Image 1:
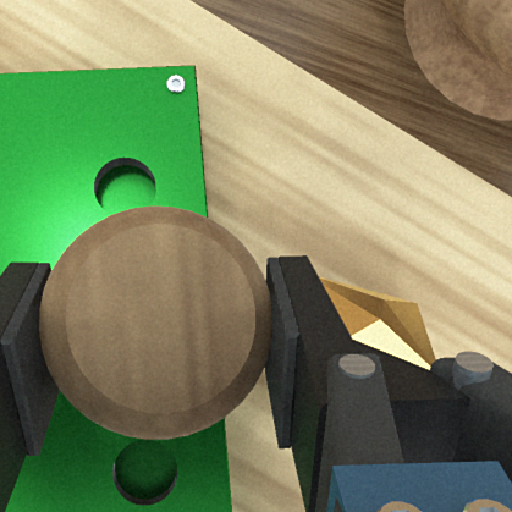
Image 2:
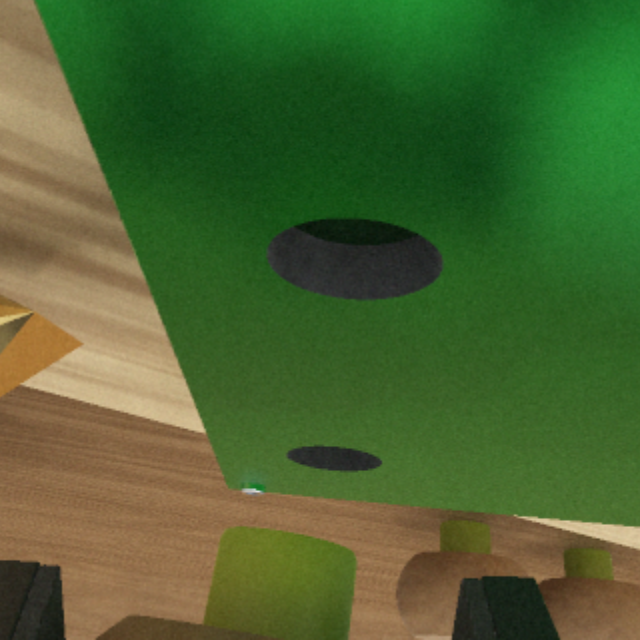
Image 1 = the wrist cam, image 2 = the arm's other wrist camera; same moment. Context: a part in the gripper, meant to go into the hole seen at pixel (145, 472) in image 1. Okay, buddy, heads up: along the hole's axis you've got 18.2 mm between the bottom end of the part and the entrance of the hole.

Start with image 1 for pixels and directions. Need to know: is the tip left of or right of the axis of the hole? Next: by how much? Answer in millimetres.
right, 1.9 mm
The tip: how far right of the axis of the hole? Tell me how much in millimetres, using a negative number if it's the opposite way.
1.9
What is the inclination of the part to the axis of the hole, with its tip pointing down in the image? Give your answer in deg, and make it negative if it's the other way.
1
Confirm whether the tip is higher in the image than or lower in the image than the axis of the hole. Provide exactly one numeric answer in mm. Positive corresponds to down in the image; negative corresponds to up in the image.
-34.2
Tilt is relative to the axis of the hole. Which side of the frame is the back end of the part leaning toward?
Right
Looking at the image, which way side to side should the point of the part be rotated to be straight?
Right
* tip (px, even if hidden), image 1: [152, 327]
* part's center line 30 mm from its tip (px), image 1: [162, 317]
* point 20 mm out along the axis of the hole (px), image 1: [142, 492]
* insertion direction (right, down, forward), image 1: [-0.07, 0.09, 0.99]
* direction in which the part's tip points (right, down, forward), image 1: [-0.15, 0.10, 0.98]
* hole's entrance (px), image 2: [354, 262]
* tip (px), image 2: [289, 542]
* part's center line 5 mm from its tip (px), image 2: [281, 592]
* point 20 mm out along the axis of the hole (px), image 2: [339, 502]
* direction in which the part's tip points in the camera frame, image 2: [0.16, -0.82, 0.55]
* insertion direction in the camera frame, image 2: [0.09, -0.82, 0.56]
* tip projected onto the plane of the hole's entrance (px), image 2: [304, 383]
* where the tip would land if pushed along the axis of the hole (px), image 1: [154, 330]
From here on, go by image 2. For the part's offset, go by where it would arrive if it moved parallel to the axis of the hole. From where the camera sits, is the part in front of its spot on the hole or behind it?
behind
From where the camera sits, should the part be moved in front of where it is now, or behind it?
in front
